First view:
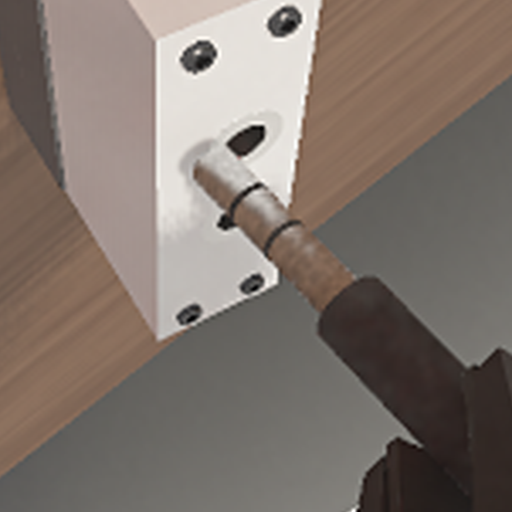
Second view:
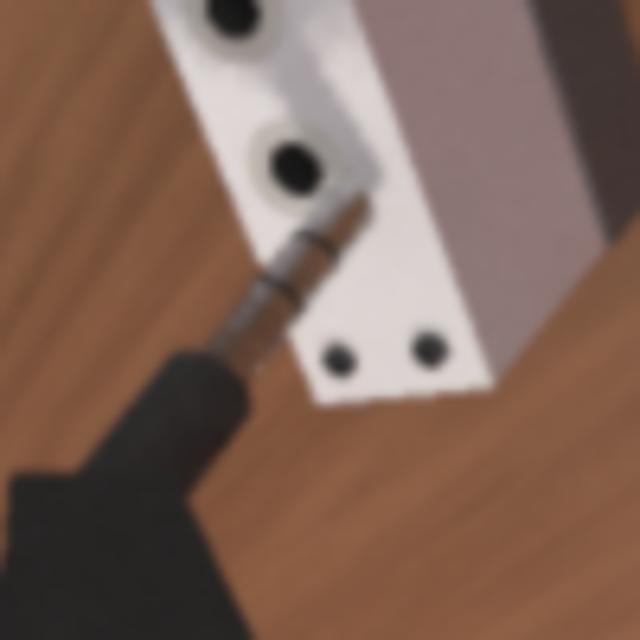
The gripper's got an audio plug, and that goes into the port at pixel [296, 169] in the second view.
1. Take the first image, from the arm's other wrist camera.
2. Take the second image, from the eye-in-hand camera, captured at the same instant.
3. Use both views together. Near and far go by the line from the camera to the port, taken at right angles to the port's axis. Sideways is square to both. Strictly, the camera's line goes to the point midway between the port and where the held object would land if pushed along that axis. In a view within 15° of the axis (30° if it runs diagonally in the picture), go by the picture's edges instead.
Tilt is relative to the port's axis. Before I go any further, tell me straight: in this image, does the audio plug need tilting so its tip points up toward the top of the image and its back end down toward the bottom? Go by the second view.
No
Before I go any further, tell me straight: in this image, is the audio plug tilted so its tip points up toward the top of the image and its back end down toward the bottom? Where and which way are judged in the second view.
Yes
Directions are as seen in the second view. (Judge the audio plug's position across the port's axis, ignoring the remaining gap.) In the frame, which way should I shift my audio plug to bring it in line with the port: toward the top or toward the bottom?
top
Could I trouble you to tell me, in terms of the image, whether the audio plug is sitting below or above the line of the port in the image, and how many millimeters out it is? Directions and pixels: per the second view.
Below, 6.8 mm
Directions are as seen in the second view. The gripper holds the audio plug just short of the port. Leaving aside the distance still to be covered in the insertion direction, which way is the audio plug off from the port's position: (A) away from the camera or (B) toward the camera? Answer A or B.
B
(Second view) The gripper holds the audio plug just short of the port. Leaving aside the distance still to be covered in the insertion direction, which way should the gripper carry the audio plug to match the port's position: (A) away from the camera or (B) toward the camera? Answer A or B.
A
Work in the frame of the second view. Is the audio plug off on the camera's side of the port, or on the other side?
the camera's side
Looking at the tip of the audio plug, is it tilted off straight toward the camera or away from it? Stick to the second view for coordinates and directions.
Toward
